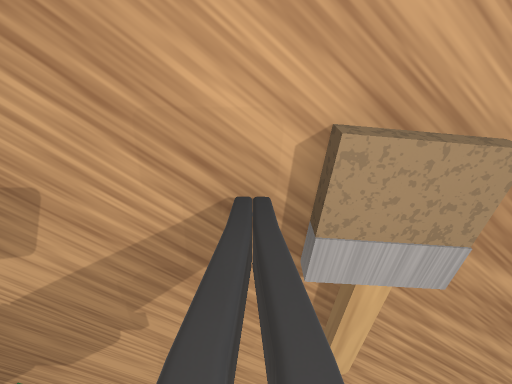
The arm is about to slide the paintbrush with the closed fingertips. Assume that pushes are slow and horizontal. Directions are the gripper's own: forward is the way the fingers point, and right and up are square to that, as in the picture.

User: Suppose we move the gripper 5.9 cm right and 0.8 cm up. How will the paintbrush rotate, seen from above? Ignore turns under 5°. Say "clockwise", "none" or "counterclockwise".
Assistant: clockwise

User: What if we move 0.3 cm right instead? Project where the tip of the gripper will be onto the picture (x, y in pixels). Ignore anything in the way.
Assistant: [259, 218]

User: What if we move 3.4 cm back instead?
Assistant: [251, 281]

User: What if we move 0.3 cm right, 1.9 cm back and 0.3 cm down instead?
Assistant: [260, 253]
